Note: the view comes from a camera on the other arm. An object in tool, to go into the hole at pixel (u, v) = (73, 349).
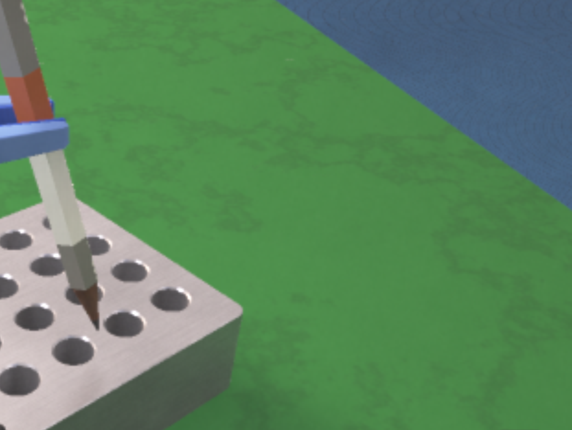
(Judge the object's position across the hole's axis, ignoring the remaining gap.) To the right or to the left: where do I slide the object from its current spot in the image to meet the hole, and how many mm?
To the left, 7 mm
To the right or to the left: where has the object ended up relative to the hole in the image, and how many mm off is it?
To the right, 7 mm
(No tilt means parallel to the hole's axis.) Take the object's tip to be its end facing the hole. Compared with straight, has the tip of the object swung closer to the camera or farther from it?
farther
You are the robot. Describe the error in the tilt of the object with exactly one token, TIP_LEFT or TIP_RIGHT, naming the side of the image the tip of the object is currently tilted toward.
TIP_RIGHT
